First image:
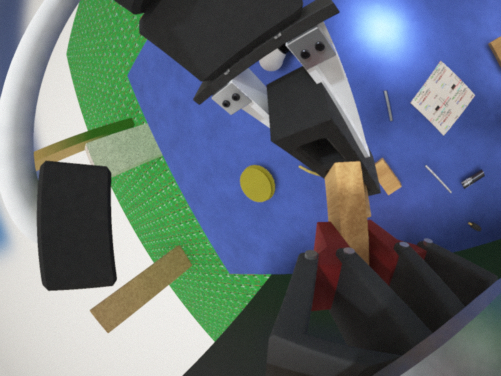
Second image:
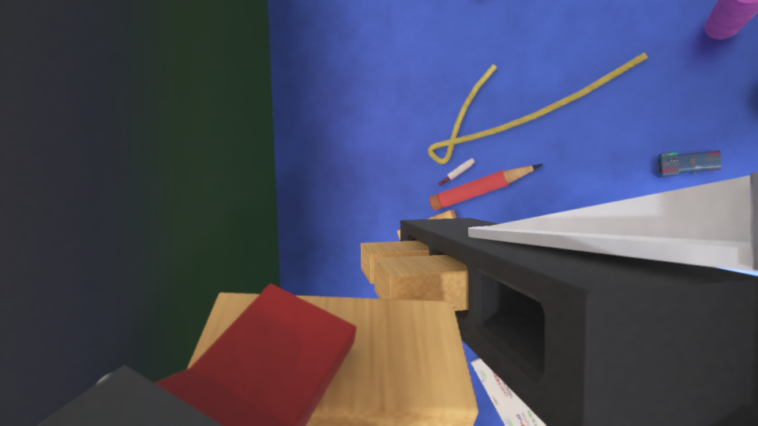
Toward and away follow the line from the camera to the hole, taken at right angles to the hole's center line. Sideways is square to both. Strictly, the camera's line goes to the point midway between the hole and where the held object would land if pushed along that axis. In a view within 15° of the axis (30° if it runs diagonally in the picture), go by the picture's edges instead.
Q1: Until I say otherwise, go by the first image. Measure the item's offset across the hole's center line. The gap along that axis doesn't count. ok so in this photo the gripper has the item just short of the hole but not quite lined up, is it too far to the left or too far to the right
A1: too far to the right
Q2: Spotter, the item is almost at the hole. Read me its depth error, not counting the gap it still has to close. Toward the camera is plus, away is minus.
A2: +6.8 mm
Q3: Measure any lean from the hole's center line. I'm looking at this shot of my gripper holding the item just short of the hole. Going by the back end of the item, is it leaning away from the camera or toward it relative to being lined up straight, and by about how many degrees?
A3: Away from the camera, 7.3°
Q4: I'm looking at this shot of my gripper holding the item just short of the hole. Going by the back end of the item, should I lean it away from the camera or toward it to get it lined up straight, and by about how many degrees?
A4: Toward the camera, 7.3°
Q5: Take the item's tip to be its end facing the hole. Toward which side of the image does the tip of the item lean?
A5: Right
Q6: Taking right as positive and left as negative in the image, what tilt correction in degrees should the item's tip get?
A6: -2.1°
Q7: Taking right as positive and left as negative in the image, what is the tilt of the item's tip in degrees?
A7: 2.1°
